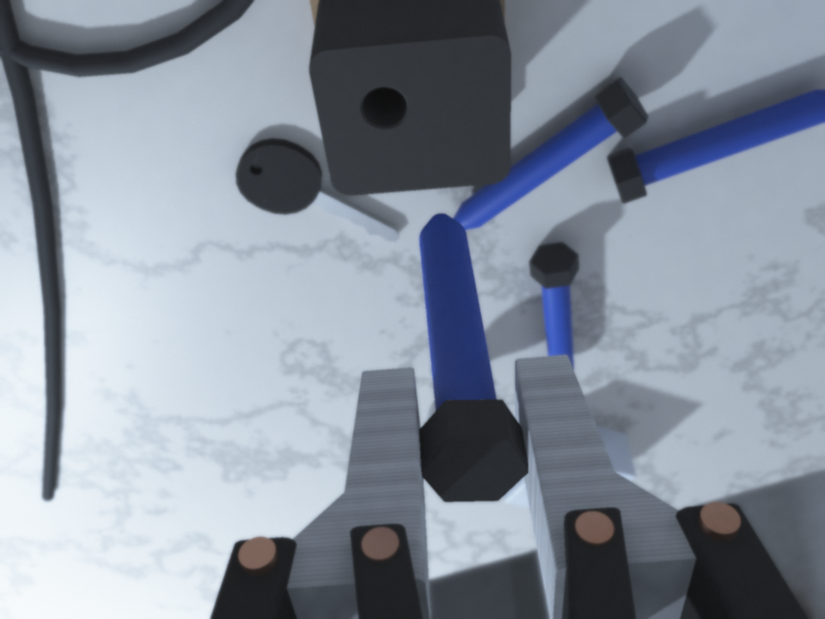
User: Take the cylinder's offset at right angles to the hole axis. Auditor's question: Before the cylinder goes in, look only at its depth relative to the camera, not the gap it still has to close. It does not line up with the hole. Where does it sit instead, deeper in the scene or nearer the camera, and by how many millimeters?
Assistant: Deeper in the scene, 4.4 mm
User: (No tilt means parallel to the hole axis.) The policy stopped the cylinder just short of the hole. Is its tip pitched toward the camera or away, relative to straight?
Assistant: Its tip is pitched away from the camera.
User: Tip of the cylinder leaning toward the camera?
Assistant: No
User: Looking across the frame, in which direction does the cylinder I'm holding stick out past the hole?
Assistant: To the right.
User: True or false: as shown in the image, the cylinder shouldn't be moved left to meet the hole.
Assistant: False
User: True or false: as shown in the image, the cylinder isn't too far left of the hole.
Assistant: True
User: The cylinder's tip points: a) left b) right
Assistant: a
